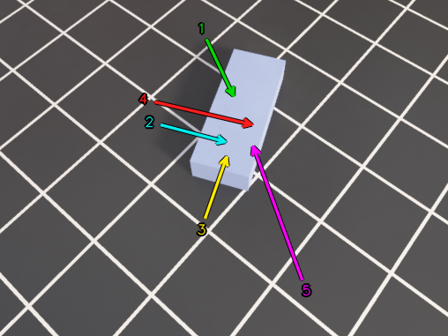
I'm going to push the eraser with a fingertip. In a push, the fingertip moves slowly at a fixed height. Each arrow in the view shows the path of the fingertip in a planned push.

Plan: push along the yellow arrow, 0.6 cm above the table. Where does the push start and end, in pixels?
From (205, 217) to (226, 157)

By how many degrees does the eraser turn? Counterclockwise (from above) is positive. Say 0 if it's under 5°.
0
